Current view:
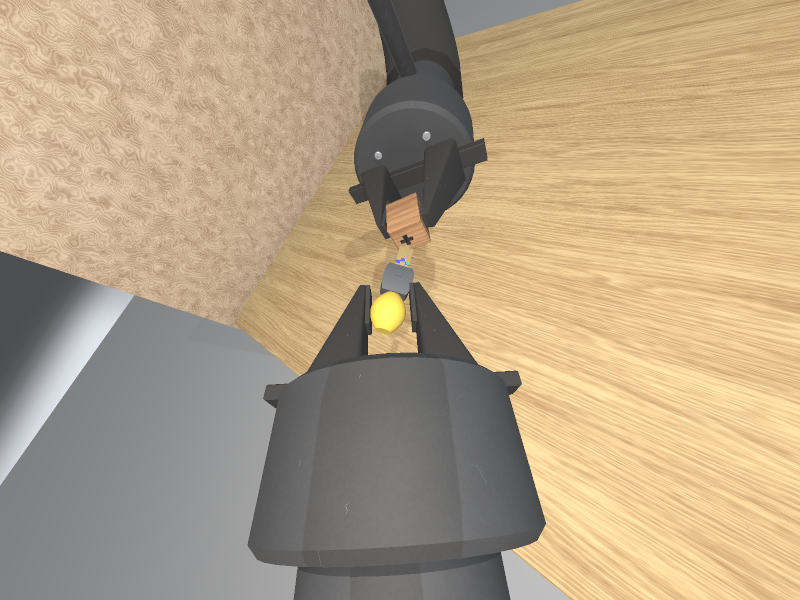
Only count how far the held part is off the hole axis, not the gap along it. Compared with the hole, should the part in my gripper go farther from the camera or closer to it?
It should go farther from the camera.

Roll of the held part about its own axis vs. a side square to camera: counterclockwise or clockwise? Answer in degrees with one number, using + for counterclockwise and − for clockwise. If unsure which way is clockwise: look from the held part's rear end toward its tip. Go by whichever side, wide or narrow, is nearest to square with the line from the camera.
0

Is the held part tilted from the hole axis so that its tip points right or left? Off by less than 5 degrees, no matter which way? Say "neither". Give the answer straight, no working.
right

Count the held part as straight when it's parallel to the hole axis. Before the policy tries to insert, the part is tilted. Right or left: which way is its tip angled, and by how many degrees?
Right, 17 degrees

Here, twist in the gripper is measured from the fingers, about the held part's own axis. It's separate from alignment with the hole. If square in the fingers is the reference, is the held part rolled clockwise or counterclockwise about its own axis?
clockwise

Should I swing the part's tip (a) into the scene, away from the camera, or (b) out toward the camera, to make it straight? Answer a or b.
a

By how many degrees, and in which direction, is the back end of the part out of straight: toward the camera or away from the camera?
7°, away from the camera

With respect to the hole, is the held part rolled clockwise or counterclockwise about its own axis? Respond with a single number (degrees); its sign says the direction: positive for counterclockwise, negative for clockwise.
-34

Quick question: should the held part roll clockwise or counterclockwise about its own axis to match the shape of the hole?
counterclockwise

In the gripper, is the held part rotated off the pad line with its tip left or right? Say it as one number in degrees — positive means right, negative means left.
+16

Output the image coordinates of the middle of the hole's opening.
(406, 240)

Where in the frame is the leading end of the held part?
(406, 248)

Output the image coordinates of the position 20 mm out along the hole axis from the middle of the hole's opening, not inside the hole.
(409, 265)

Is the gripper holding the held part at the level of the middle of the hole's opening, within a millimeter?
no

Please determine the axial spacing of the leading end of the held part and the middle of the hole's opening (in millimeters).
9 mm

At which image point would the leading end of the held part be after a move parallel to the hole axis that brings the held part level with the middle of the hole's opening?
(405, 238)
